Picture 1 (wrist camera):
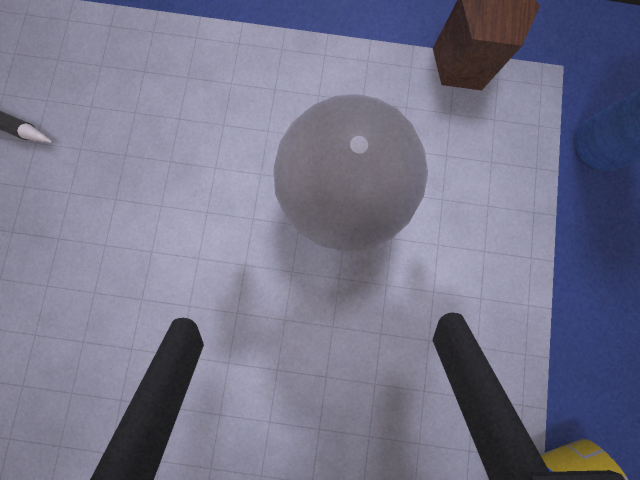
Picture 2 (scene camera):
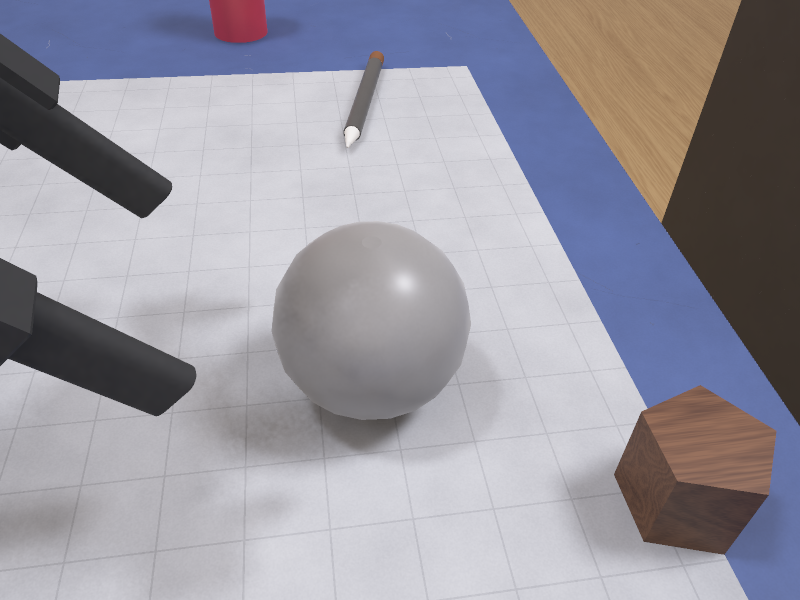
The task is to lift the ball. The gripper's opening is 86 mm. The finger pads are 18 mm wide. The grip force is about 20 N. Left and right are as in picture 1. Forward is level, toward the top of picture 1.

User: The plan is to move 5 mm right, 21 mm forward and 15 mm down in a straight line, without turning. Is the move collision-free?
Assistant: Yes.
